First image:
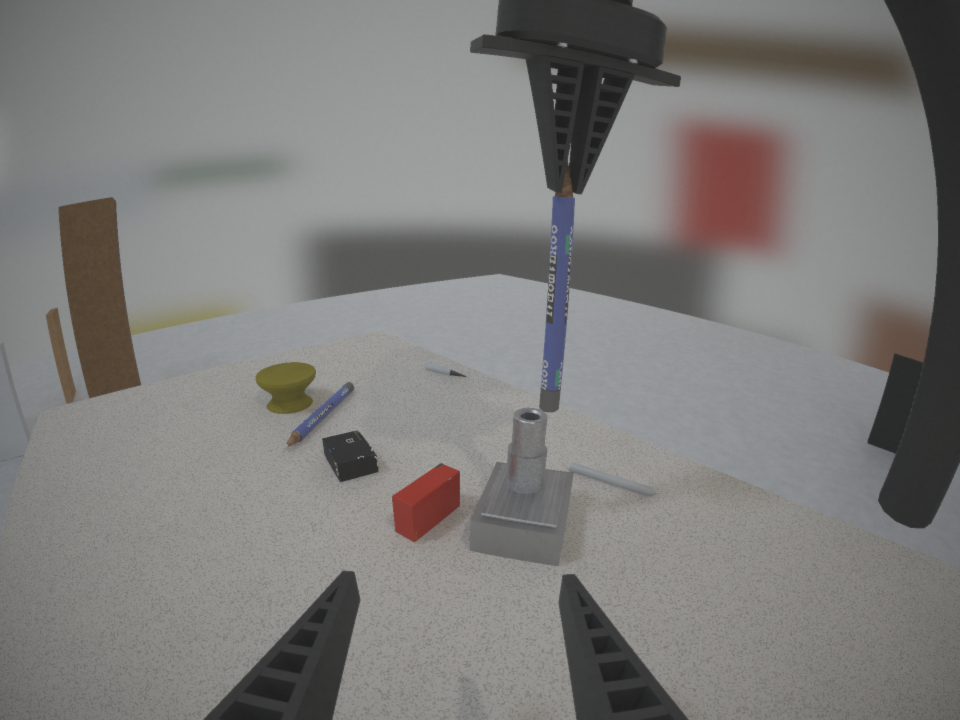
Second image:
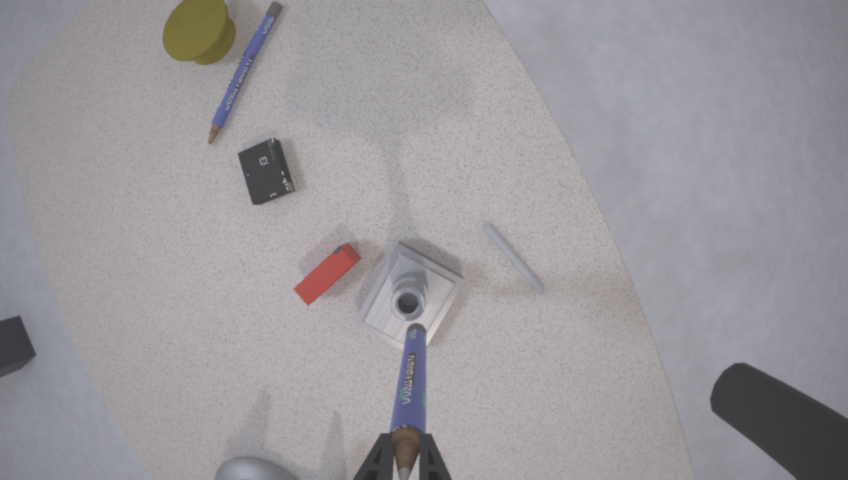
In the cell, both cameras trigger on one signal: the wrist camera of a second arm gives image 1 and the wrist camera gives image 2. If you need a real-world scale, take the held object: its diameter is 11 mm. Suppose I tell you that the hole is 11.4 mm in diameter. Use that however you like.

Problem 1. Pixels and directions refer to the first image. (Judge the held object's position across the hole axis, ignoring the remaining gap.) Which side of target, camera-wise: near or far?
Near.
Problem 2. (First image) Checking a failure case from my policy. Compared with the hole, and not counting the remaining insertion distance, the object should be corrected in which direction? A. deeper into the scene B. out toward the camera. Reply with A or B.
A
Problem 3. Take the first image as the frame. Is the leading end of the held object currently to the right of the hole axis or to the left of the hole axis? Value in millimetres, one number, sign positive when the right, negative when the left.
10
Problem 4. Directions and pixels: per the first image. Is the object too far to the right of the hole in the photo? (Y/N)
Y
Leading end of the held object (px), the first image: x=548, y=408
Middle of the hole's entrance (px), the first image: x=530, y=414
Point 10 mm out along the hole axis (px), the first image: x=531, y=399
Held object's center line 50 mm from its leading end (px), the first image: x=556, y=320
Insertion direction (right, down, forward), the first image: [-0.03, 0.94, 0.34]
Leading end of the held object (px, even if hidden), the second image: x=416, y=332
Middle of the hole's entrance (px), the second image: x=407, y=304
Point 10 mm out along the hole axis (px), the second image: x=406, y=308
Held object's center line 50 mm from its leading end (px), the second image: x=413, y=364
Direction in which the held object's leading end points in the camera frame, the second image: [0.00, -0.06, 1.00]
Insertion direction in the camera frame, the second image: [0.00, -0.06, 1.00]
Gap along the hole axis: 10 mm
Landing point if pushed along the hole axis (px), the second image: x=416, y=327
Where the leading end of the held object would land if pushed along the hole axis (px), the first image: x=547, y=424
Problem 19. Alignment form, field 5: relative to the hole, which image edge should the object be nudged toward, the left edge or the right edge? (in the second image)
Left edge
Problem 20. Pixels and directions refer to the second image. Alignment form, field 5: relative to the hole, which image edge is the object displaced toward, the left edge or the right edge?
Right edge
